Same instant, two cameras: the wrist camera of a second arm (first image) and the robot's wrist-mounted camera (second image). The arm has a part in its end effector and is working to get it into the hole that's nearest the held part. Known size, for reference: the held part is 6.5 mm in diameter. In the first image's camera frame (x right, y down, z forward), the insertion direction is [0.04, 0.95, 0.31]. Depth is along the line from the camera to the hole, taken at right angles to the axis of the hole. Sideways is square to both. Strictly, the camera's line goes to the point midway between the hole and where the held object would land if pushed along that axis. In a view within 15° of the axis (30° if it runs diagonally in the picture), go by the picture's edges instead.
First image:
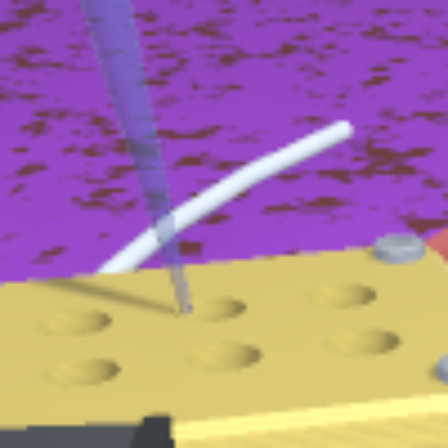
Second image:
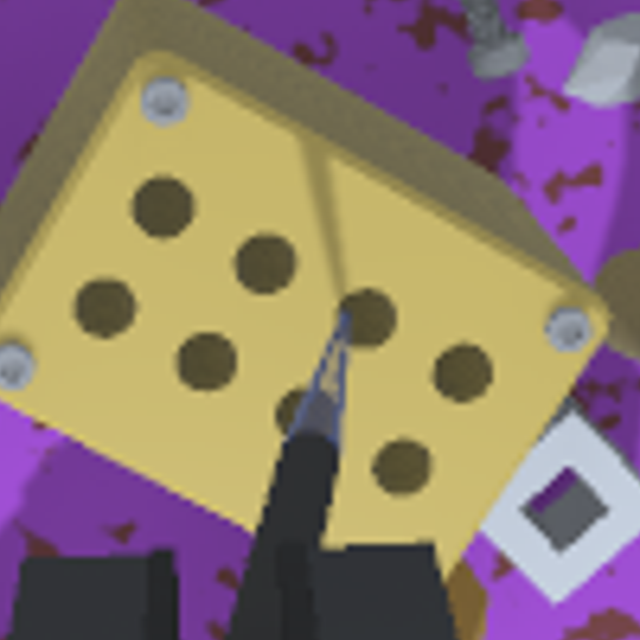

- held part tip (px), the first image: (187, 312)
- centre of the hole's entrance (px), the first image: (209, 309)
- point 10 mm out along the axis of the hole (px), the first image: (203, 225)
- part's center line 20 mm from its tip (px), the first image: (144, 151)
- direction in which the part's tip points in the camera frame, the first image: [0.19, 0.89, 0.42]
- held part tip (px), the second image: (345, 315)
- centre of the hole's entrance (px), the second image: (365, 319)
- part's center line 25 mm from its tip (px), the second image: (330, 376)
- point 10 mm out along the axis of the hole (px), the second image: (376, 342)
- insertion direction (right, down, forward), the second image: [-0.02, -0.32, 0.95]
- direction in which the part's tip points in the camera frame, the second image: [0.17, -0.32, 0.93]
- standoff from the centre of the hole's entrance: 0 mm
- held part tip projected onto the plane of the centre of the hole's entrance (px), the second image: (345, 315)
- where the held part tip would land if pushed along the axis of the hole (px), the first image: (187, 314)
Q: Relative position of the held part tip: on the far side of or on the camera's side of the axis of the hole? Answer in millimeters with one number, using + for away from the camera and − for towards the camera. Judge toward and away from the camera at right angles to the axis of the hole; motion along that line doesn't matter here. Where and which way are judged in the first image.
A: -1
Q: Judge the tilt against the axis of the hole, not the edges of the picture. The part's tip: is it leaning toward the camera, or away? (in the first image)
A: away
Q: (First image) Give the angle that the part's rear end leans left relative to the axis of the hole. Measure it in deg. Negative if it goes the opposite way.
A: 9
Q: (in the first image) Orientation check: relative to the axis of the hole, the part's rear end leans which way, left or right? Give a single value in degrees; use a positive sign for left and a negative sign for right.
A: 9
